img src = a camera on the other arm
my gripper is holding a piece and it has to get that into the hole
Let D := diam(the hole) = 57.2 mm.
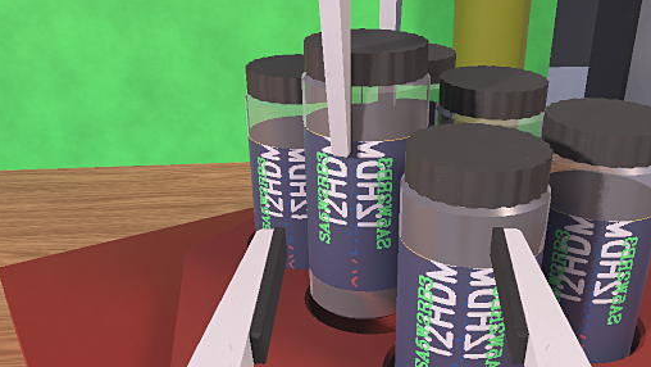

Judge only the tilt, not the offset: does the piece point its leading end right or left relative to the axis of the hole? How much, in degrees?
0°
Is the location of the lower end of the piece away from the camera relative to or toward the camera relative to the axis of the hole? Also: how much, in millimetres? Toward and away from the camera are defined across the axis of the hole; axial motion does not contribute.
Away, 1 mm
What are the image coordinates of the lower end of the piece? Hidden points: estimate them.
(365, 290)
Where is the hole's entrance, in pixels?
(370, 295)
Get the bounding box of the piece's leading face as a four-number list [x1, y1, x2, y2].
[315, 265, 416, 318]
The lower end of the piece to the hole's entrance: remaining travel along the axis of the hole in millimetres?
2 mm
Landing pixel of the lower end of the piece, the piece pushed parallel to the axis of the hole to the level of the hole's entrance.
(365, 295)
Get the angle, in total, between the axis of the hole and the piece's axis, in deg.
0°
